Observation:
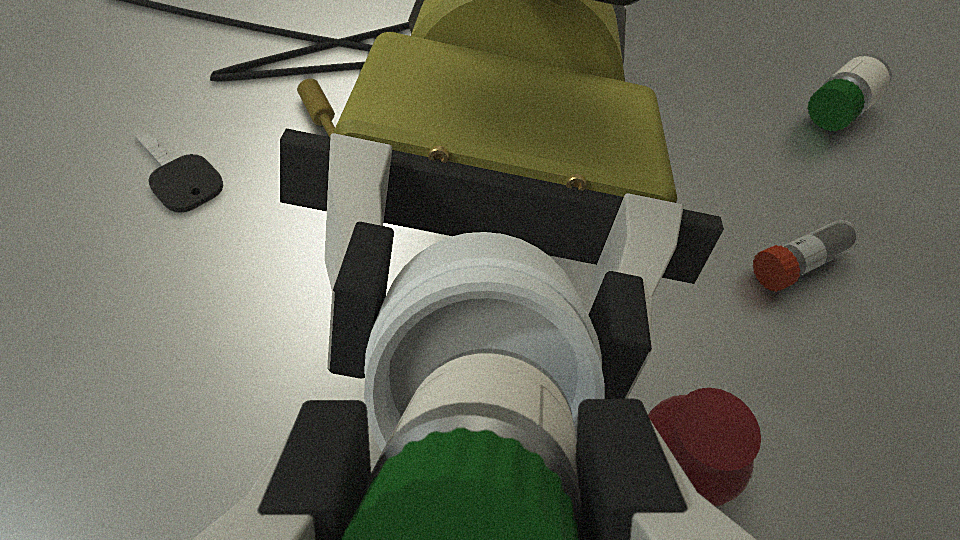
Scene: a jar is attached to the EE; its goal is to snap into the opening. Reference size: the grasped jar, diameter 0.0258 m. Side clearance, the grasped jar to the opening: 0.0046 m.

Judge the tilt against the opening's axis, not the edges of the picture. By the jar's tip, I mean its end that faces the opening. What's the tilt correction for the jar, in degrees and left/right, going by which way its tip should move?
6° left

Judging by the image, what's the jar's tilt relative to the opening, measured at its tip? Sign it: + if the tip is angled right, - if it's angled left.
6°

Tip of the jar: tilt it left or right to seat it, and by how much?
Left by 6°

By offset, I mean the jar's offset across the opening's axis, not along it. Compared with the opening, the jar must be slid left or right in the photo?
Left

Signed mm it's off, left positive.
-0.9 mm

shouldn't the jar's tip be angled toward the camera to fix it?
yes

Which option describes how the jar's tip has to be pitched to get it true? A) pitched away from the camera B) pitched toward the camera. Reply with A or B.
B

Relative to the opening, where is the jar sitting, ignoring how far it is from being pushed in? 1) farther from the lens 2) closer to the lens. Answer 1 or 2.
2

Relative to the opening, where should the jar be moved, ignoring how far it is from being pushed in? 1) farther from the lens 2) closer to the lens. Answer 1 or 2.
1

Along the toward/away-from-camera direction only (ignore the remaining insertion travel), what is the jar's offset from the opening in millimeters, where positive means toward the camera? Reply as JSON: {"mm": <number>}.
{"mm": 0.7}
